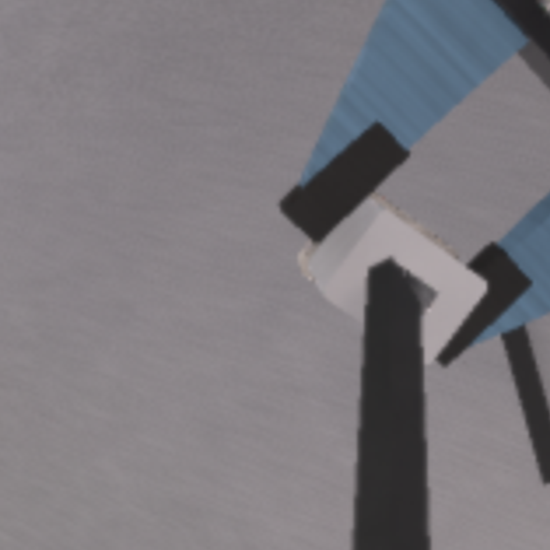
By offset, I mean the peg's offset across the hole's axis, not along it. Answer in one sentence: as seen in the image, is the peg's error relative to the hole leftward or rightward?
Its error is leftward.
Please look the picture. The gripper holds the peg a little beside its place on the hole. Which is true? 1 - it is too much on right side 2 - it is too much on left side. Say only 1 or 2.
2
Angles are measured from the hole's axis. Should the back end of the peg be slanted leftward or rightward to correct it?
It should be slanted rightward.
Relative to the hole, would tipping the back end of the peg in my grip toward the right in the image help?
Yes
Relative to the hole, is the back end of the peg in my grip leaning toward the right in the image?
No
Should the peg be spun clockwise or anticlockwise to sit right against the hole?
anticlockwise
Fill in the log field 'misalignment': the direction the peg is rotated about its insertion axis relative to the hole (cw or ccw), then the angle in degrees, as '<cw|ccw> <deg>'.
cw 23.2
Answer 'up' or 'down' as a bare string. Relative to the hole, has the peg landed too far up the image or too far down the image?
up
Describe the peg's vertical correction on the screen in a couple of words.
Move it down
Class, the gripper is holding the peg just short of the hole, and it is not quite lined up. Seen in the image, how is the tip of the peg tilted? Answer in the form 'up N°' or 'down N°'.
up 15.5°
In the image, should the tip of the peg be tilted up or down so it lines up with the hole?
down
